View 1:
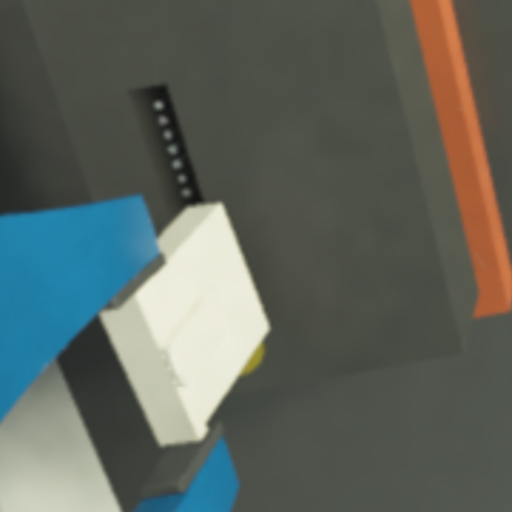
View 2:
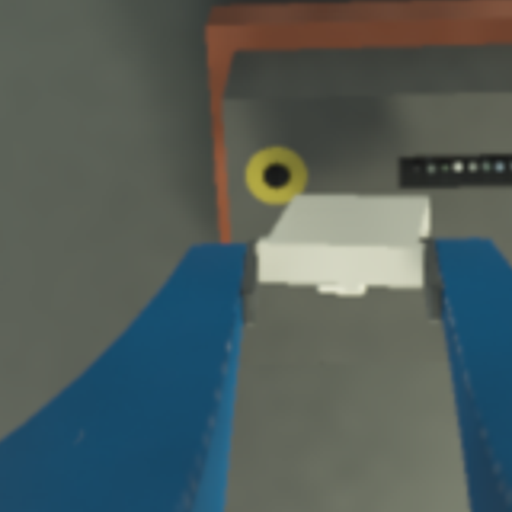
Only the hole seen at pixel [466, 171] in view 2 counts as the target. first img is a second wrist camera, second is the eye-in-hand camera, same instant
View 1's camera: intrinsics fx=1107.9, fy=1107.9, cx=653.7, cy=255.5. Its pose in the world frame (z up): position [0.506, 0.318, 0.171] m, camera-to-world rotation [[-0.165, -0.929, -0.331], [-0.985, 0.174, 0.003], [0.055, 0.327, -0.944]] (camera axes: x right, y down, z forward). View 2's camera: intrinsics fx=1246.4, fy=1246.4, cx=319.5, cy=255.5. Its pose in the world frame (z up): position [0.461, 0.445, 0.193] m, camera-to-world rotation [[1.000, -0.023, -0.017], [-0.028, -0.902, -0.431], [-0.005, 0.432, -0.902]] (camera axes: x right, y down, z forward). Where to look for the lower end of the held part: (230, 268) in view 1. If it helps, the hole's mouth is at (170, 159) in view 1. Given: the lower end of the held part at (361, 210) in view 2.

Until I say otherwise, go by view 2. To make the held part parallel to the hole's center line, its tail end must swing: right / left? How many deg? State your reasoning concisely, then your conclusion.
Leading end at (361, 210)
20 mm back along its center line: (344, 254)
If it were straight, that would be at (365, 273)
The difference has a component of 17.9 px left
At about 7.82 px/mm, that's 17.9 / 7.82 = 2.3 mm
Its tail end leans asin(2.3 / 20) = 7° that way, so its leading end points right
Final answer: right, 7°

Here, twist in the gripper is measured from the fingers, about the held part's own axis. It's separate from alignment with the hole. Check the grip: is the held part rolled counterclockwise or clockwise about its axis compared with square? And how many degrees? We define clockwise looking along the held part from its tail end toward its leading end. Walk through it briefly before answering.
Across its leading end, its midline runs from (296, 209) to (428, 212)
Square in the fingers, that would run from (296, 209) to (428, 211)
So it's rolled about 1° clockwise
Final answer: clockwise, 1°

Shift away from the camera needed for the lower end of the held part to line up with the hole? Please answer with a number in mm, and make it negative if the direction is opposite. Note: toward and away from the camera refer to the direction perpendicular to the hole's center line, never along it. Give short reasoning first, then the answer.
View 2: leading end at (361, 210), hole at (466, 171)
View 1: leading end at (230, 268), hole at (170, 159)
Let g be the gap along the axis, d the offset away from view 2's camera, and s the offset to the right in view 2
s ≈ -15.6 mm
In view 2 it looks 1.4 mm out along the axis: 0.38 g + 0.92 d + 0.1 s = 1.4
In view 1 it looks 3.0 mm out along the axis: 0.41 g - 0.88 d - 0.22 s = 3.0
Solving: g = 3.1 mm, d = 1.9 mm
Final answer: -1.9

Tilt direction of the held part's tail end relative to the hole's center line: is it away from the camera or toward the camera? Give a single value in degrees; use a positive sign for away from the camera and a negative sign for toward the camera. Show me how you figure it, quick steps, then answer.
Leading end at (361, 210)
20 mm back along its center line: (344, 254)
If it were straight, that would be at (365, 273)
The difference has a component of 20.8 px toward the camera
At about 7.05 px/mm, that's 20.8 / 7.05 = 3.0 mm
Its tail end leans asin(3.0 / 20) = 9° that way, so its leading end points away from the camera
Final answer: -9

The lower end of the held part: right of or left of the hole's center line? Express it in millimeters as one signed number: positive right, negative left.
-15.6

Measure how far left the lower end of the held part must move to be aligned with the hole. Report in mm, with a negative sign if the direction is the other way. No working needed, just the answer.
-15.6
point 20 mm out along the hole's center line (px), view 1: (108, 202)
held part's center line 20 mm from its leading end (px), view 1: (164, 350)
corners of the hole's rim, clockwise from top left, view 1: (127, 90), (166, 83), (212, 226), (174, 232)
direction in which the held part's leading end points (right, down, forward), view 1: [0.05, -0.47, 0.88]
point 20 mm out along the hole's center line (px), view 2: (482, 229)
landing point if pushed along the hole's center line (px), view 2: (361, 202)
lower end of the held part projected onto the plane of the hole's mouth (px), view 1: (237, 260)
